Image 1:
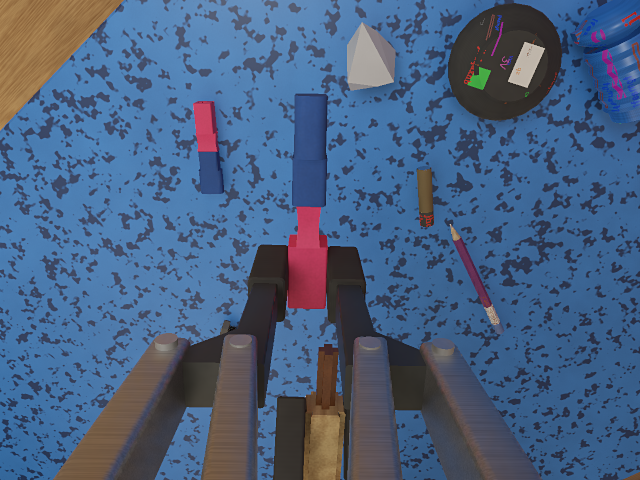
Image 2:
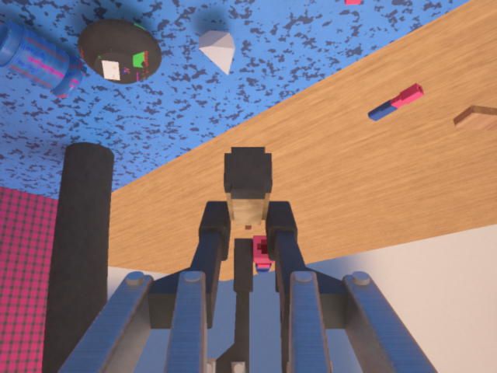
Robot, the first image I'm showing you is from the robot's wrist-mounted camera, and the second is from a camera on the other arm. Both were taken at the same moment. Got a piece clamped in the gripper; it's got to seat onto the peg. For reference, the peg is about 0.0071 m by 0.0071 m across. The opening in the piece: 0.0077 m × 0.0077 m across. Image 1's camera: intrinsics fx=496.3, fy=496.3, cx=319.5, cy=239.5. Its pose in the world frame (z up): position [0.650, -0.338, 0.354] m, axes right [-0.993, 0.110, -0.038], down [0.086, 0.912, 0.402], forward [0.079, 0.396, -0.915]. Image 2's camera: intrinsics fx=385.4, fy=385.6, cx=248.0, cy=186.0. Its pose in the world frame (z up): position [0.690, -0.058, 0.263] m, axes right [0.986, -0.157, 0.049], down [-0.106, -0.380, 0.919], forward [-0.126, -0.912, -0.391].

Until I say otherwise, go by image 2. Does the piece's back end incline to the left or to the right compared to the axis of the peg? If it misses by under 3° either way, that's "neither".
neither
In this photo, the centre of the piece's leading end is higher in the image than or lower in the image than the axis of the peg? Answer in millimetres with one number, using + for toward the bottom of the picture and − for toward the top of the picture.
7.2
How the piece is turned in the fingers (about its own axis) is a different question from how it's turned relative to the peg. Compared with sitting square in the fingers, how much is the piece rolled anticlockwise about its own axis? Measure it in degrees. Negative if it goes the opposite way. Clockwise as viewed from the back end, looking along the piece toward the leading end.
0
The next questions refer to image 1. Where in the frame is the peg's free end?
[328, 349]
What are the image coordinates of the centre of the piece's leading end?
[306, 300]
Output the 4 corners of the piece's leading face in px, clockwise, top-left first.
[289, 292], [324, 293], [325, 309], [287, 308]
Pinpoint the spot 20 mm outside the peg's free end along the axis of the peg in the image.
[331, 299]
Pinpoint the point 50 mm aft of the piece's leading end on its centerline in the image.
[310, 147]
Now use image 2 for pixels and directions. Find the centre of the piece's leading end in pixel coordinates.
[264, 246]
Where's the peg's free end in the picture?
[248, 222]
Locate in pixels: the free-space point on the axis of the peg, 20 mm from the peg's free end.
[248, 231]
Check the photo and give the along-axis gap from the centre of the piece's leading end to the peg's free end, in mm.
22.9 mm
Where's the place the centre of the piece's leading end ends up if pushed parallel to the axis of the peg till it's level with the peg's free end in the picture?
[266, 237]
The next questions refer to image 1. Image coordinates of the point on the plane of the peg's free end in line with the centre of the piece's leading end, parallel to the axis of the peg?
[304, 360]
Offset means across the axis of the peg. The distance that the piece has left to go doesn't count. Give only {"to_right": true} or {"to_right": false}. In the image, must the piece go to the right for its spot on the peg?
{"to_right": true}
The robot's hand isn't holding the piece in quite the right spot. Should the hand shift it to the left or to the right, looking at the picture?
It should shift it to the right.
